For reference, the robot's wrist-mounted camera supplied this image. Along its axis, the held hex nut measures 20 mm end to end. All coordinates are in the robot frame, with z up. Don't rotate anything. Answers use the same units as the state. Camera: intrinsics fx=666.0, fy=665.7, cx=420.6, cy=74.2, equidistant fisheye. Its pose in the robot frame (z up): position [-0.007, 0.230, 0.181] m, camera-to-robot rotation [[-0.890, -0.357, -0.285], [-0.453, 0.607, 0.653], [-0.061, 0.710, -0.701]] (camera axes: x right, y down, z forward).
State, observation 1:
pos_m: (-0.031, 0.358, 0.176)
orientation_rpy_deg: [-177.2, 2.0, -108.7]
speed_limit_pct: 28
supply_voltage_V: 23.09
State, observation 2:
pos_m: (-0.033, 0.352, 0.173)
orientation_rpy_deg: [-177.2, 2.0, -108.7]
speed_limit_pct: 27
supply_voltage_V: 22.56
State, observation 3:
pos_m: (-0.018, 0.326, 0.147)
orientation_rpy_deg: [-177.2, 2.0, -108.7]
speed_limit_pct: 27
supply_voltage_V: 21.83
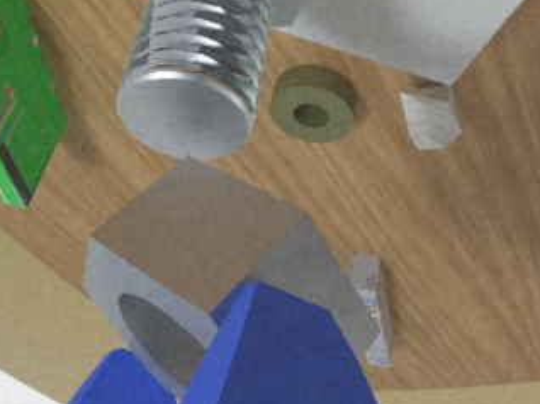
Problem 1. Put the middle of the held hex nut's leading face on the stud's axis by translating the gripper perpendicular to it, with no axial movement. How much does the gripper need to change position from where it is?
(0.017, -0.006, 0.002)

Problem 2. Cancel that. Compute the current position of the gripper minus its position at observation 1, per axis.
(0.013, -0.032, -0.029)

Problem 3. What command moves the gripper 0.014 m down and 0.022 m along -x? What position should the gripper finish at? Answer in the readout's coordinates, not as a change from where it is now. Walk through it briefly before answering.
Now at (-0.018, 0.326, 0.147)
Move by (-0.022, 0.000, -0.014)
x: -0.018 - 0.022 = -0.040
y: 0.326 + 0.000 = 0.326
z: 0.147 - 0.014 = 0.133
=> (-0.040, 0.326, 0.133)
